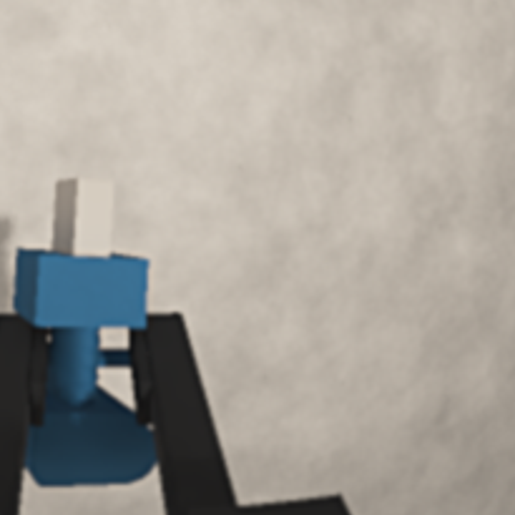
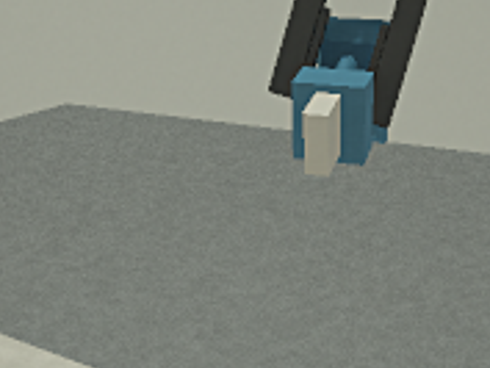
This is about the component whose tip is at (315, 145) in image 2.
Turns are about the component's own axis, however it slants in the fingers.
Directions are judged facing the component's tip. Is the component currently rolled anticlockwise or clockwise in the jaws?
Anticlockwise
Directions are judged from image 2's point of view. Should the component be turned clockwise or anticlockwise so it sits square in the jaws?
Clockwise
